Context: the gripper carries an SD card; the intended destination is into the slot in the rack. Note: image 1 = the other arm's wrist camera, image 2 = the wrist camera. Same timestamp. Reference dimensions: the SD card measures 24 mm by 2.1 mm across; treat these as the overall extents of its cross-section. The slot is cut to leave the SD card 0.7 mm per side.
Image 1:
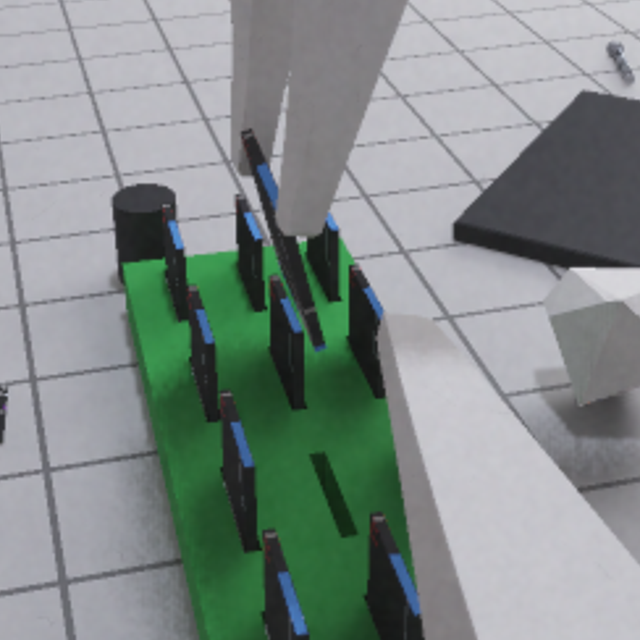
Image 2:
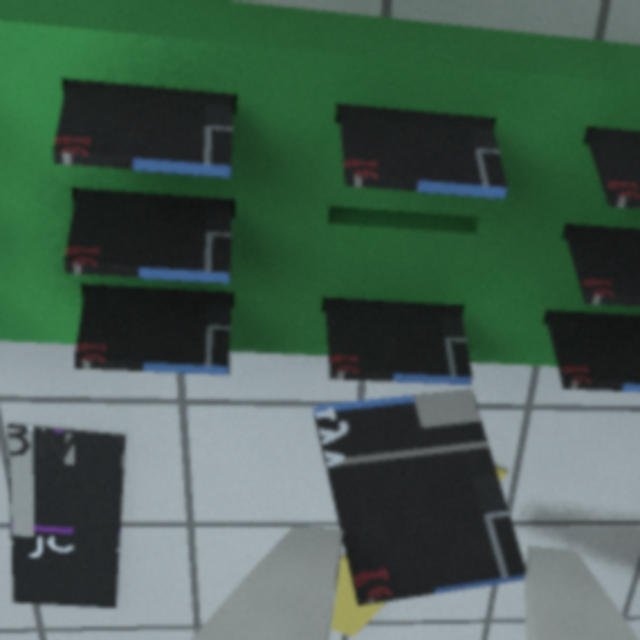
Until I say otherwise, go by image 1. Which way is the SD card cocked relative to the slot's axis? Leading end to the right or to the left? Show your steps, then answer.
Leading end at (302, 306)
30 mm back along its center line: (266, 179)
If it were straight, that would be at (301, 154)
The difference has a component of 34.3 px to the left
At about 6.06 px/mm, that's 34.3 / 6.06 = 5.7 mm
Its rear end leans asin(5.7 / 30) = 11° that way, so its leading end points to the right
Answer: Right
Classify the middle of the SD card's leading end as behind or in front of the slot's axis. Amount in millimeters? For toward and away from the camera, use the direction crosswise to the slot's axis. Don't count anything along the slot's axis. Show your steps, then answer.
Image 1: leading end at (302, 306), slot at (332, 492)
Image 2: leading end at (393, 400), slot at (404, 220)
Let g be the gap along the axis, d the offset away from image 1's camera, and s the offset to the right in image 1
s ≈ -5.7 mm
In image 1 it looks 32.8 mm out along the axis: 0.76 g + 0.65 d + 0.01 s = 32.8
In image 2 it looks -5.2 mm across the axis (right is positive): -0.89 d + 0.45 s = -5.2
Solving: g = 40.7 mm, d = 3.0 mm
Answer: Behind, 3.0 mm
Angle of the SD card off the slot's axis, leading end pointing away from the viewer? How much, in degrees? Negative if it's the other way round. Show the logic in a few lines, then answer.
If it were straight, the SD card would be seen about 58° from end-on
It's seen about 46° from end-on
Its rear end leans 58 - 46 = 12° toward the viewer, so its leading end points away from the viewer
Answer: 12
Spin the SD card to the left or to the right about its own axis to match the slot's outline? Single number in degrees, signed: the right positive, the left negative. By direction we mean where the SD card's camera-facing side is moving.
-1
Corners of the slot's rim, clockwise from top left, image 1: (308, 454), (325, 451), (358, 535), (340, 538)
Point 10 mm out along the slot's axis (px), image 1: (333, 452)
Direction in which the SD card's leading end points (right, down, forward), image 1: [0.23, 0.70, 0.67]
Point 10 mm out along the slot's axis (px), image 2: (409, 254)
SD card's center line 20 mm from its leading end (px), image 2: (424, 515)
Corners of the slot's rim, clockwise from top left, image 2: (328, 205), (479, 216), (476, 234), (327, 223)
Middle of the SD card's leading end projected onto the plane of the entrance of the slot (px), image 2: (376, 242)
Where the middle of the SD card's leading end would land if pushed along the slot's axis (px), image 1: (303, 482)
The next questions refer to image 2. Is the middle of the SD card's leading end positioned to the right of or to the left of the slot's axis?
Left
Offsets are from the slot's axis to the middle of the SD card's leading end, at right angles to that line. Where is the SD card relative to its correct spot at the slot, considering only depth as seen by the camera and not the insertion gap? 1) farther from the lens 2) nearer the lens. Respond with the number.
1
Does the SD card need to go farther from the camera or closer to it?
Closer to the camera, by 3.9 mm.
